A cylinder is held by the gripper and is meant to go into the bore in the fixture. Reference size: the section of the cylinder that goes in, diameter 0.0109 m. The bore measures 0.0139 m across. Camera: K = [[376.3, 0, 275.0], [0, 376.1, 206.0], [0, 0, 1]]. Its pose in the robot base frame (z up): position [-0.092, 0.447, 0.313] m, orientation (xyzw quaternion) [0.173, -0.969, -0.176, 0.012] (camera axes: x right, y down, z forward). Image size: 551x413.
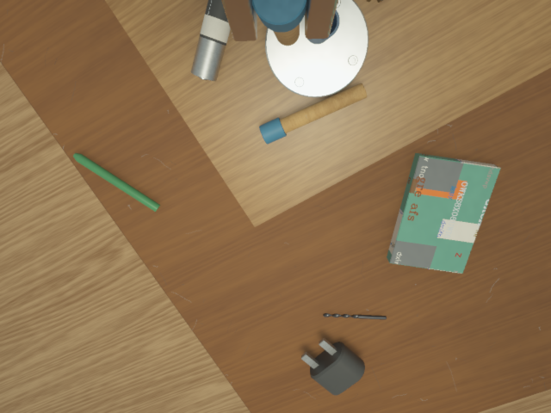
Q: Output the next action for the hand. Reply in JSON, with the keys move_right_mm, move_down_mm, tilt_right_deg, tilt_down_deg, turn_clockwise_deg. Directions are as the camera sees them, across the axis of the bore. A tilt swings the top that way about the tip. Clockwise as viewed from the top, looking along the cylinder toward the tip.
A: {"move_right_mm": 18.6, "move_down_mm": -7.9, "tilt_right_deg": 1, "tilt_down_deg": 2, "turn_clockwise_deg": 0}
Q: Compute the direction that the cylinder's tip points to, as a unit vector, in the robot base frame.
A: [-0.03, 0.03, -1.00]
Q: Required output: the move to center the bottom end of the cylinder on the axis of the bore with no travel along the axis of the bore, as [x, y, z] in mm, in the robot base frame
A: [-14.8, -13.8, 0.0]
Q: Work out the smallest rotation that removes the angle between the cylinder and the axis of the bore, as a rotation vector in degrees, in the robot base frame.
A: [-2, -2, 0]
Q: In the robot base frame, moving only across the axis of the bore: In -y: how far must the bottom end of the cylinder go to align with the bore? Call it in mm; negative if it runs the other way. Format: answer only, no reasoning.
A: 13.8
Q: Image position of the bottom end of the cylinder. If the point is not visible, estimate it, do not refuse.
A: (287, 33)
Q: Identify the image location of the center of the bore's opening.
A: (323, 21)
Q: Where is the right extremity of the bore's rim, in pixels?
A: (337, 21)
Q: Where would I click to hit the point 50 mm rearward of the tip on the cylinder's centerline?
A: (283, 13)
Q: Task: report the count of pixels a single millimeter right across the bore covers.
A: 1.9
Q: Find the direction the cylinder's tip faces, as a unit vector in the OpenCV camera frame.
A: [0.06, -0.31, 0.95]
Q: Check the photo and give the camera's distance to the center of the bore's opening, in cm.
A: 22.1 cm
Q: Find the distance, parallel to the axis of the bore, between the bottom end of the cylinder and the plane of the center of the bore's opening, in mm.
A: Unclear when looking along the axis: probably 19 to 42 mm. A look from the side would help.
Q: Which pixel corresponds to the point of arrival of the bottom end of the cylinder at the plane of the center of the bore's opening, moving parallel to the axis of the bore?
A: (288, 38)
